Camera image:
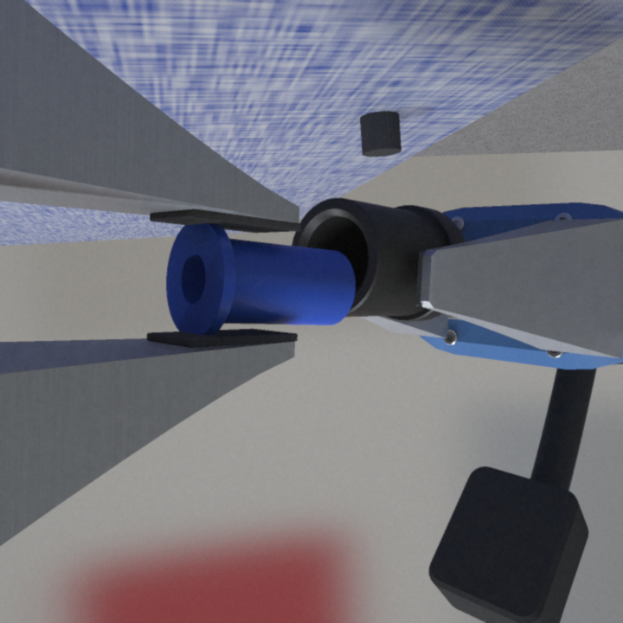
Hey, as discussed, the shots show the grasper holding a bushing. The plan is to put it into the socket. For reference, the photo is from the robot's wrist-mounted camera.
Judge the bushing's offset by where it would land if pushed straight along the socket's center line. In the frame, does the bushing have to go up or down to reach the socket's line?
It has to go up in the frame.
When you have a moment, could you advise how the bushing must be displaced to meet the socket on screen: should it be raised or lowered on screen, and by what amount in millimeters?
Raised, 6.0 mm
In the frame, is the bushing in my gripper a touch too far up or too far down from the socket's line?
down
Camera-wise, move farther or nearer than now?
Farther
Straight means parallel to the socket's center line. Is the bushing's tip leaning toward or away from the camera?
It's leaning toward the camera.
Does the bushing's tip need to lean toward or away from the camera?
It needs to lean away from the camera.
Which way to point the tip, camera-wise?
Away from the camera.
